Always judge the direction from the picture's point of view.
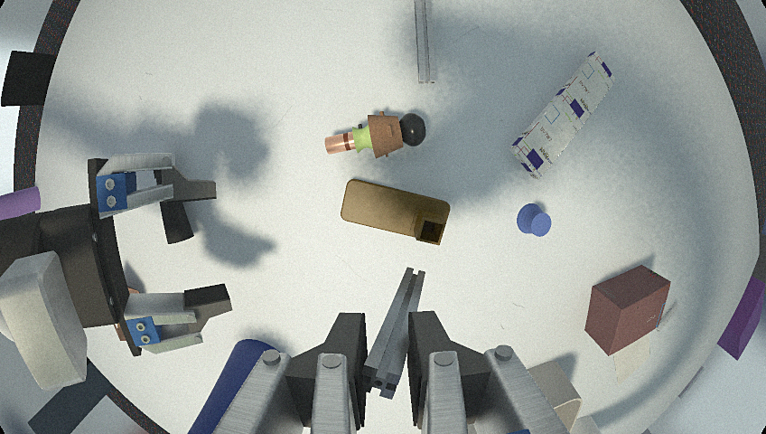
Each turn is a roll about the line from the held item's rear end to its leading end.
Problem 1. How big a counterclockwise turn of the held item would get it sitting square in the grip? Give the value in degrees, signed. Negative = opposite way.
14
